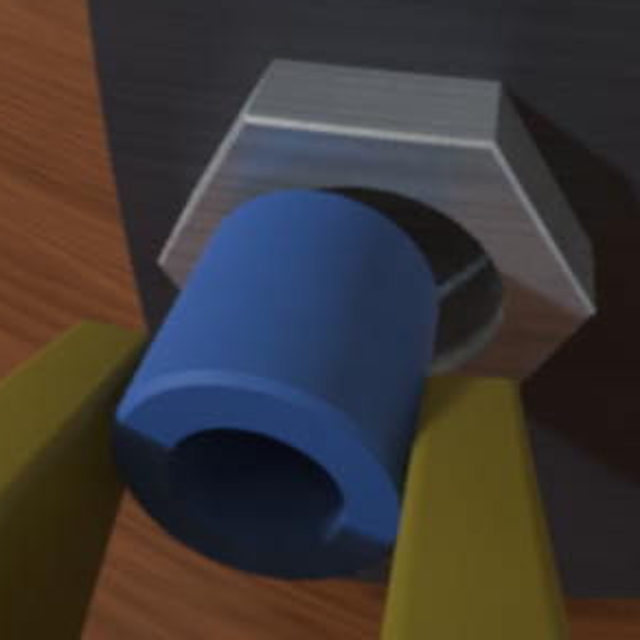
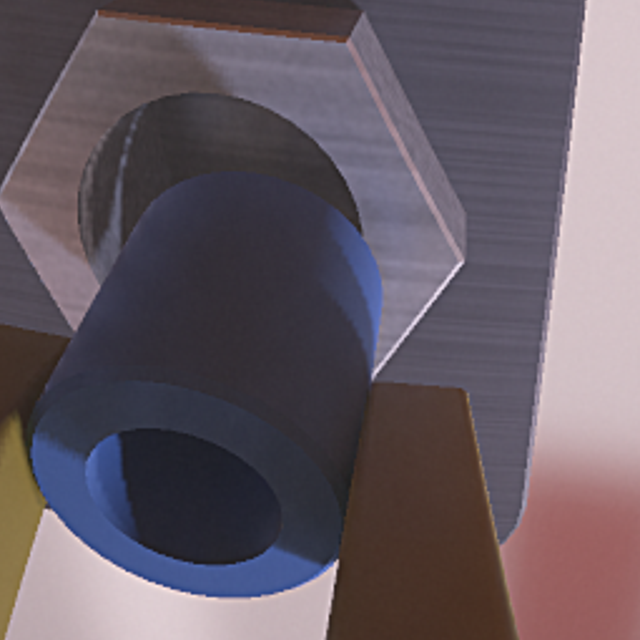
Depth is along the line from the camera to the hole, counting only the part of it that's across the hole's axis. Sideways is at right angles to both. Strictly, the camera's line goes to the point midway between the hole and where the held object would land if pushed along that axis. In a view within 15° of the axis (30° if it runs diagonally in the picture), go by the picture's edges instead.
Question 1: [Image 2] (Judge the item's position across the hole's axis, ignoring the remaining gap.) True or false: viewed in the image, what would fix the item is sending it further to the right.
False
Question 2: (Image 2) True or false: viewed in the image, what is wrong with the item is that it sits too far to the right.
True
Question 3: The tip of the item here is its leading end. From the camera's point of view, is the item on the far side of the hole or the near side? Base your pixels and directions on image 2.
The far side
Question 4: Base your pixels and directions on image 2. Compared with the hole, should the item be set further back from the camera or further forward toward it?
Further forward
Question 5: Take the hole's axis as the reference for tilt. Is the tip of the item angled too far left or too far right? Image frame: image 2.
Too far left
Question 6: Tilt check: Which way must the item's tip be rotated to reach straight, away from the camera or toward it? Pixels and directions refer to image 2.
The tip must be rotated 7° away from the camera.
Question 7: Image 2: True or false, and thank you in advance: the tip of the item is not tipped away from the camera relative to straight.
True
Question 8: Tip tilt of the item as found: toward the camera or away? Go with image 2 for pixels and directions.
As found, the tip is tilted 7° toward the camera.
